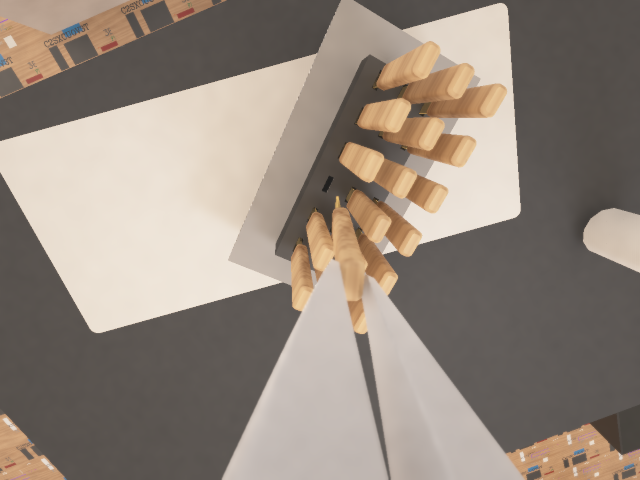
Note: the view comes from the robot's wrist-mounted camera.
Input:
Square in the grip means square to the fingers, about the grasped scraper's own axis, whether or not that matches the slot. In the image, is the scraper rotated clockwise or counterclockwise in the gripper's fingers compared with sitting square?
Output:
counterclockwise
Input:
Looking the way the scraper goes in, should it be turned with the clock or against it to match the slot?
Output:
With it
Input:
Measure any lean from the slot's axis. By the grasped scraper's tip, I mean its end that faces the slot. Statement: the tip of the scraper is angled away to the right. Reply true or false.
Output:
true
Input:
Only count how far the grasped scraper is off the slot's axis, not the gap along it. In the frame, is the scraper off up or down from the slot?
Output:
down
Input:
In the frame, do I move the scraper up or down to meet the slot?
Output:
up
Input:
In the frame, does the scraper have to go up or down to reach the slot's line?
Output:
It has to go up in the frame.
